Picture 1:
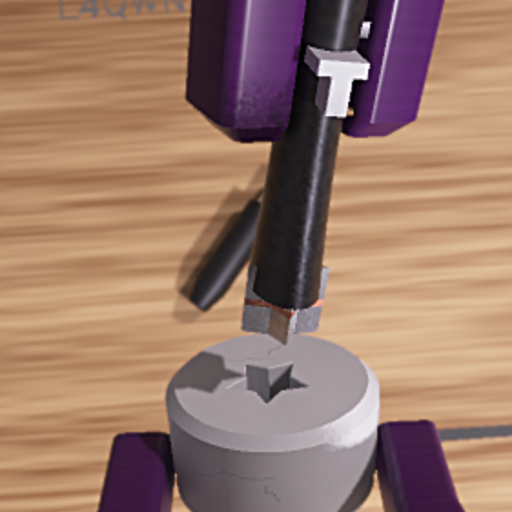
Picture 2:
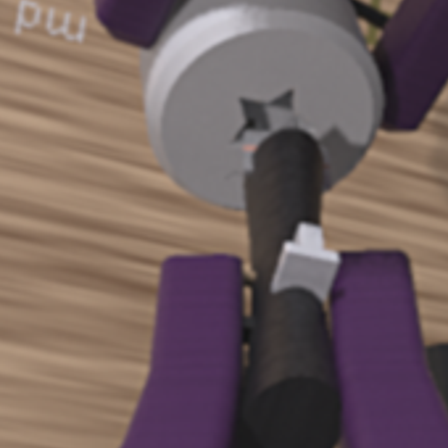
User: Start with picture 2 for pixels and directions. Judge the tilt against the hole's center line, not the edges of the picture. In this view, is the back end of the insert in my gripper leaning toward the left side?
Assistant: Yes
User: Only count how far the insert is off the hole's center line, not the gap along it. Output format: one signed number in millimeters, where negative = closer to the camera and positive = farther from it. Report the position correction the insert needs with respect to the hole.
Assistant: 2.9
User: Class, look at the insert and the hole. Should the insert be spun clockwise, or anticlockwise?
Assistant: clockwise
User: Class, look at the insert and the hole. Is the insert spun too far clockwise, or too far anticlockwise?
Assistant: anticlockwise
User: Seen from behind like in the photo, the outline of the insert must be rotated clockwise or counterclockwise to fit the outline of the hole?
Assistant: clockwise
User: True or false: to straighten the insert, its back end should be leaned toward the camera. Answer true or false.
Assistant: false
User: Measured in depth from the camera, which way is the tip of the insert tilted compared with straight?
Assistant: Away from the camera
